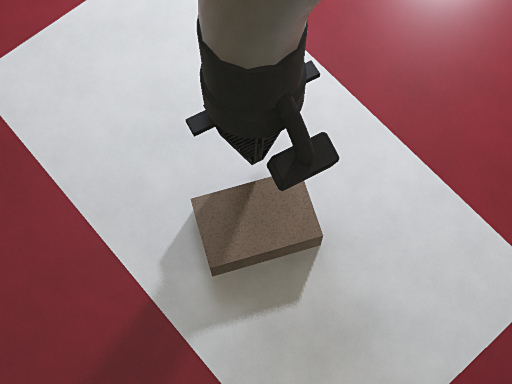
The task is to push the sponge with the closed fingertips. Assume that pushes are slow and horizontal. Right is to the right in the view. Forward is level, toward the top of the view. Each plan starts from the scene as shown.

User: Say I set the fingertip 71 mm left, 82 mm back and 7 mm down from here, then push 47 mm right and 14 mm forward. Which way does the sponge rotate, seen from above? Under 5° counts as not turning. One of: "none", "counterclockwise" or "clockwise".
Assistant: none

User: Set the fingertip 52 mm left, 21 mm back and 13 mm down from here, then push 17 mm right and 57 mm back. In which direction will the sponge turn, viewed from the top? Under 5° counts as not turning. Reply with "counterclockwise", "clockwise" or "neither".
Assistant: counterclockwise

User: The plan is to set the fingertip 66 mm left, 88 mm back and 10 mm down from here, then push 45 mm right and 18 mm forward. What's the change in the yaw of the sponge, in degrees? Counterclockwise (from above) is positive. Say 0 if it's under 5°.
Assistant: 0
